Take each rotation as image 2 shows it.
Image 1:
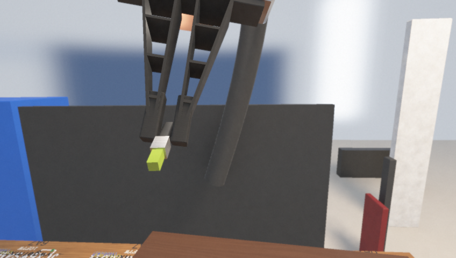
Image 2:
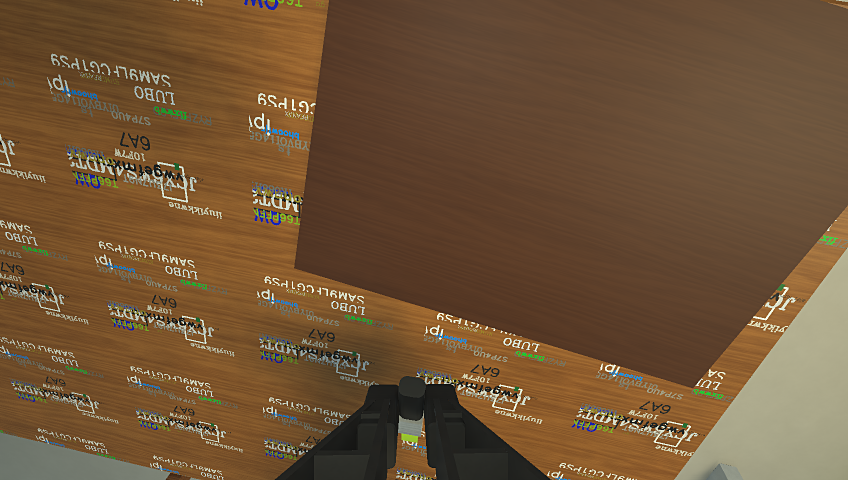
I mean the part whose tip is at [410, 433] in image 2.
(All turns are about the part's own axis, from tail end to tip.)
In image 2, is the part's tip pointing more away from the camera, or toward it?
Away
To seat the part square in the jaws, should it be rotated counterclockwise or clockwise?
Counterclockwise
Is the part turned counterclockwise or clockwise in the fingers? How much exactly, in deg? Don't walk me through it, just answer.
Clockwise, 10°
